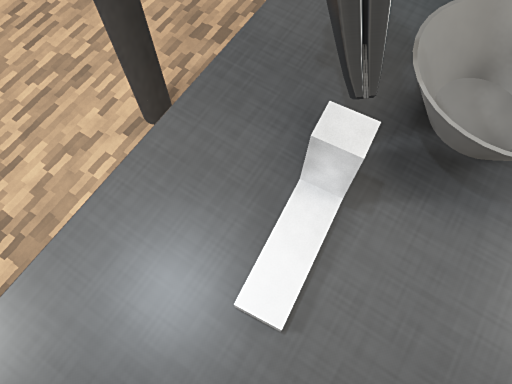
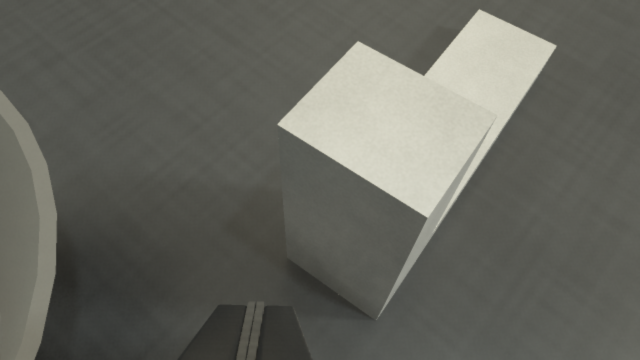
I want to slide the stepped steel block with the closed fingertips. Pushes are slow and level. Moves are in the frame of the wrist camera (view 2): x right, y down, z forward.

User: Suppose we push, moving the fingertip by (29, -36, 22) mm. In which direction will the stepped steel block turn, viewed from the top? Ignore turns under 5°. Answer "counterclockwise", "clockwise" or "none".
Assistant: none
